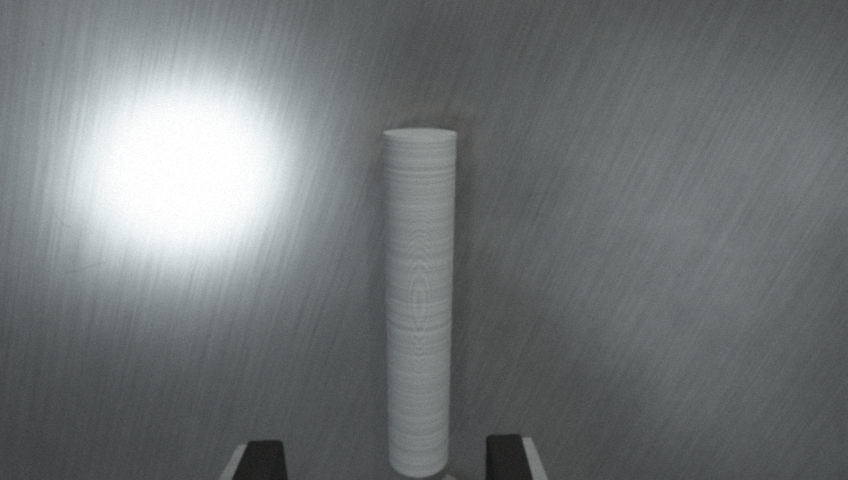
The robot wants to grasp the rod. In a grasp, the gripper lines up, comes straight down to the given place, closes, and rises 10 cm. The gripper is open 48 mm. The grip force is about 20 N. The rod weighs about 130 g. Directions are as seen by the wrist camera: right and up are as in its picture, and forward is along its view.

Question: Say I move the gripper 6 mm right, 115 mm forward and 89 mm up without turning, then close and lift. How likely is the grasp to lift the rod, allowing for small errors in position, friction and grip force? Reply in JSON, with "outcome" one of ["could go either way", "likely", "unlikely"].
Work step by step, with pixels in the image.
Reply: Open fingertips: (364, 166) and (467, 164)
Their height above the table: 13 mm
Way in: clear.
The fingers overlap it by 20 mm from their tips.
Width at the pads: 32 mm
Once gripped, the pads press on it head-on.
Weight: about 130 g
Center of mass: (419, 311), 73 mm horizontally from the middle of where it's gripped
The pads can hold that.
Answer: {"outcome": "likely"}
